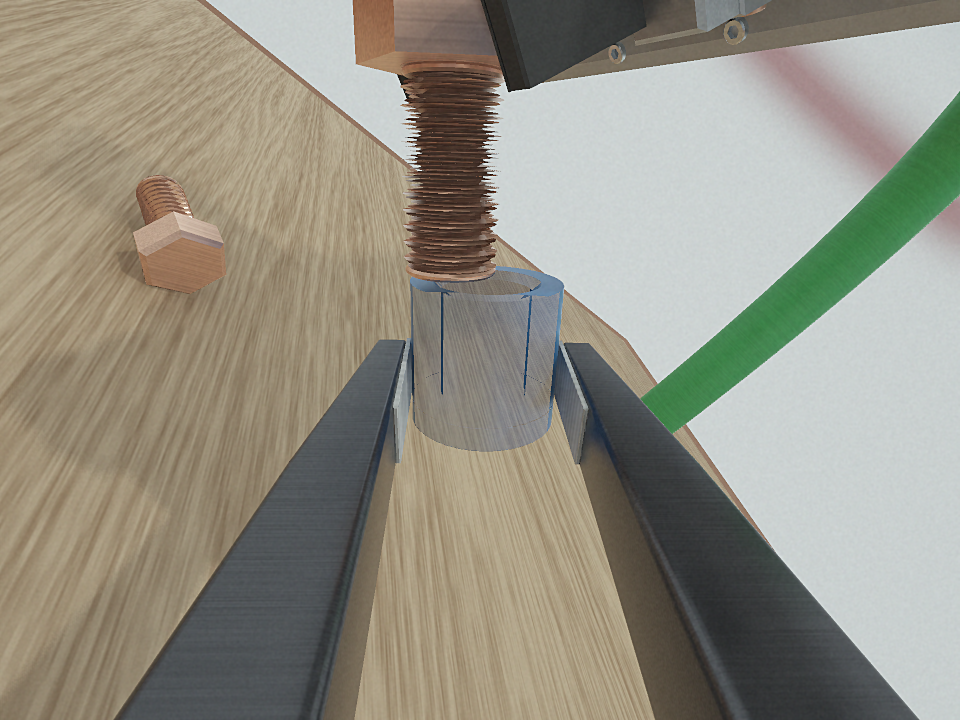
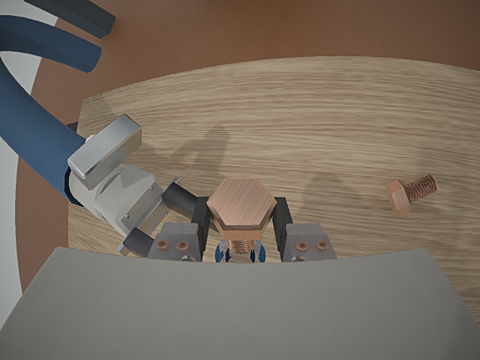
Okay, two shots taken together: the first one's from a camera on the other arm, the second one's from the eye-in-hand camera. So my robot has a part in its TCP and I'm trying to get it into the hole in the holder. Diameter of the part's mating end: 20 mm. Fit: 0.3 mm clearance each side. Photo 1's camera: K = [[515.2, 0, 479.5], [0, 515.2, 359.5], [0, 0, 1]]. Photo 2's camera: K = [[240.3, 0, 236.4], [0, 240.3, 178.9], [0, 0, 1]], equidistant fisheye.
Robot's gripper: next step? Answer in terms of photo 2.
Shift the part 9.2 mm toward the viewer. Then push it straight in.
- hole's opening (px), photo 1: (487, 281)
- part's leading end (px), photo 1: (450, 272)
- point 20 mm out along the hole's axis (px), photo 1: (490, 187)
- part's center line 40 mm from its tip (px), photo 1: (453, 60)
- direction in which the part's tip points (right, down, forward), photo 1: [-0.03, 0.93, 0.37]
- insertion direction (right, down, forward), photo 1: [-0.03, 0.93, 0.37]
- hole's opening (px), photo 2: (240, 255)
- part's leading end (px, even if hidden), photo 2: (240, 241)
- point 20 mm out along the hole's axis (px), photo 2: (240, 244)
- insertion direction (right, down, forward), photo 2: [0.00, 0.61, 0.79]
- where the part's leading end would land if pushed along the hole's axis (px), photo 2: (240, 242)
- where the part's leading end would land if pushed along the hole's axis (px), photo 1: (450, 284)
